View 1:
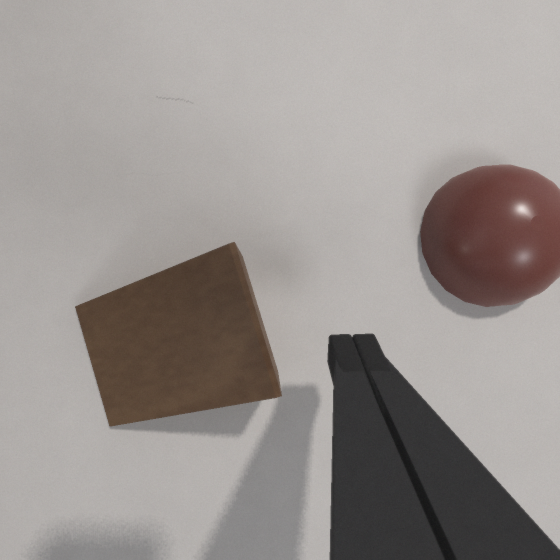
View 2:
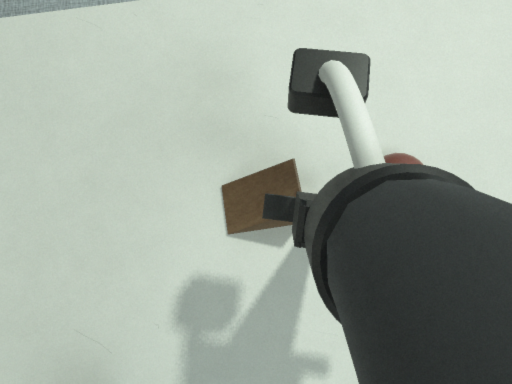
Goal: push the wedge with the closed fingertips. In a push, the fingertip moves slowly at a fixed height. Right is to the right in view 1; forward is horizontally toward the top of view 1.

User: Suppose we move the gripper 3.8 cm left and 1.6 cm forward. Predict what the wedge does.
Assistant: It slides, and turns counterclockwise by about 10° (seen from above).

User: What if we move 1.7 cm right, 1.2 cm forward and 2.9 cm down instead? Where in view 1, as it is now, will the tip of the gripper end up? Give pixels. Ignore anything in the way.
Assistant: (376, 309)

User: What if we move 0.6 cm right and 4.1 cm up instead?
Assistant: (414, 370)

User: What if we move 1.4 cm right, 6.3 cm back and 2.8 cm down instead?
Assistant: (370, 496)

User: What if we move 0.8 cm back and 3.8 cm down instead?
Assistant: (331, 356)

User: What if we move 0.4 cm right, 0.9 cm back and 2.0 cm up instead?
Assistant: (380, 387)

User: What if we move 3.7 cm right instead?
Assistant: (457, 347)
